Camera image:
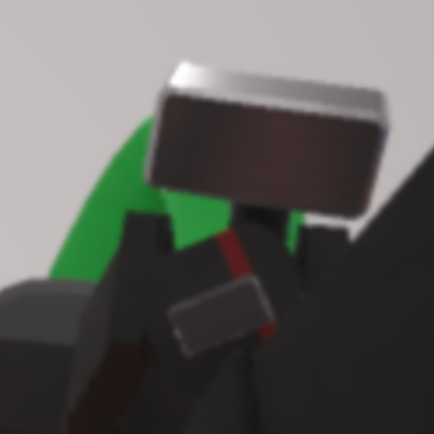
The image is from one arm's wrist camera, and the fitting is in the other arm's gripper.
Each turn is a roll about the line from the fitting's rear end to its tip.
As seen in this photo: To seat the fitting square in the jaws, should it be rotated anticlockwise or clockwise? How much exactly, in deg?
29 degrees clockwise

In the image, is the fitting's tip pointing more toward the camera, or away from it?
toward
